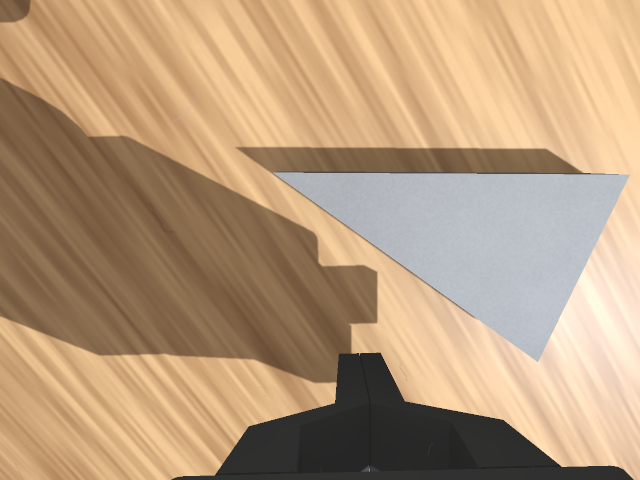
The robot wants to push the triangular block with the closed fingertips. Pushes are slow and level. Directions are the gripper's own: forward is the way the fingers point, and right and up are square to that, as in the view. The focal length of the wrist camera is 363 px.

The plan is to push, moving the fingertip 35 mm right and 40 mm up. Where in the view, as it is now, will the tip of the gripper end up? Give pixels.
[490, 247]

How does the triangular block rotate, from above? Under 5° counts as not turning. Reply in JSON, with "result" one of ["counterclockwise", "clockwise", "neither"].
{"result": "counterclockwise"}

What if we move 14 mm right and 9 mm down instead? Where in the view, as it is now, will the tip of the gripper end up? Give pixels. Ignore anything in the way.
[407, 409]
